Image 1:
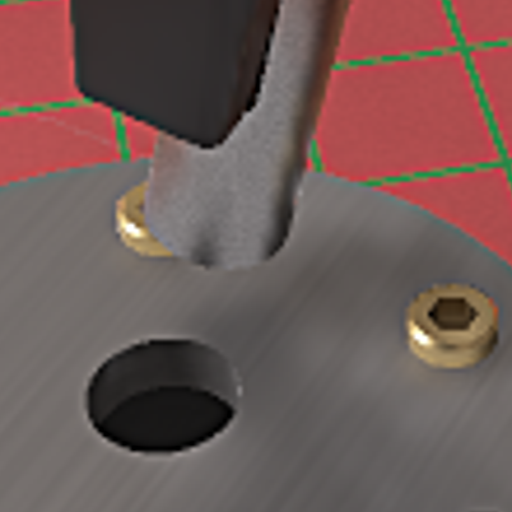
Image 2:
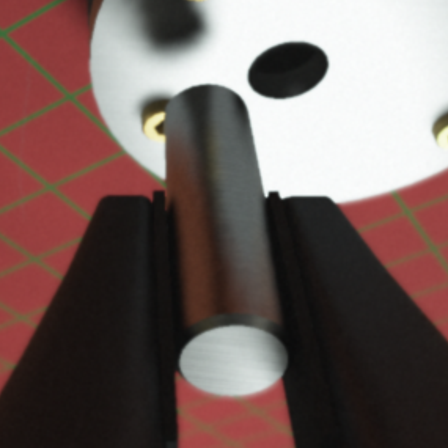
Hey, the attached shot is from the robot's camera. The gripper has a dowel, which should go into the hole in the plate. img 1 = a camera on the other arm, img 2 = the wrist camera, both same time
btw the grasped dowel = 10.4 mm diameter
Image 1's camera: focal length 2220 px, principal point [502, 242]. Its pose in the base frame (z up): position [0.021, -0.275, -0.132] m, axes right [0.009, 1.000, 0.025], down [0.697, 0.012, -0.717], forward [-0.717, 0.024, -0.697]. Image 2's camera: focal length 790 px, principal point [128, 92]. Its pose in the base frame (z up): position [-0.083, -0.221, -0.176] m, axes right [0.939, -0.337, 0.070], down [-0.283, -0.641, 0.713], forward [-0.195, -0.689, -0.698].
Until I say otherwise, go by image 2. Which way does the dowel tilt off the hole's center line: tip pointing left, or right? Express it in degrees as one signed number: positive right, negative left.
2

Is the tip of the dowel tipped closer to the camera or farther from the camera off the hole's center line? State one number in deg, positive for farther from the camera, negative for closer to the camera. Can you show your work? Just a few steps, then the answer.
Tip at [206, 115]
30 mm back along its center line: [227, 307]
If it were straight, that would be at [249, 346]
The difference has a component of 35.5 px closer to the camera
At about 5.22 px/mm, that's 35.5 / 5.22 = 6.8 mm
Its tail end leans asin(6.8 / 30) = 13° that way, so its tip points farther from the camera
Final answer: 13

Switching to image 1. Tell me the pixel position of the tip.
[215, 223]

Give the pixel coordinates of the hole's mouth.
[163, 394]

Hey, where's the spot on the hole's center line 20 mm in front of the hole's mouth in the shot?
[137, 182]

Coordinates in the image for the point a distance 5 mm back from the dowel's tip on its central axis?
[227, 172]

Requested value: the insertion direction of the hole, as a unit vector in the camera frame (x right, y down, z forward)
[-0.03, 0.72, 0.70]

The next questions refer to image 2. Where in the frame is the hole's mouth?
[287, 71]

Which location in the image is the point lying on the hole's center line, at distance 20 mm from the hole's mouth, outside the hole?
[326, 198]

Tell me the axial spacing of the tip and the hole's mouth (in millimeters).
6.1 mm

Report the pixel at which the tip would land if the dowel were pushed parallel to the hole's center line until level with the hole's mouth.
[199, 80]

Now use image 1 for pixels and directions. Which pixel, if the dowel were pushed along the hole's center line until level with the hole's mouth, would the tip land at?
[220, 283]
